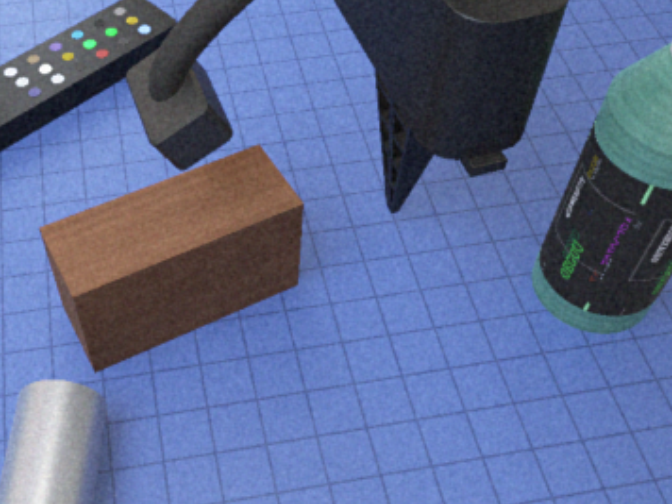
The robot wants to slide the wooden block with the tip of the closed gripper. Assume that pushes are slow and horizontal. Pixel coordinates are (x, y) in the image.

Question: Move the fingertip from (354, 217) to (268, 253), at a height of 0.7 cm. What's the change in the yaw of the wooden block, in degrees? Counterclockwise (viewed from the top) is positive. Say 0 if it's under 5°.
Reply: 0

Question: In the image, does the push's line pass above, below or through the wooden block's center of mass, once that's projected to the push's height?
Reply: Through it

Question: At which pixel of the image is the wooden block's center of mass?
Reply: (177, 258)
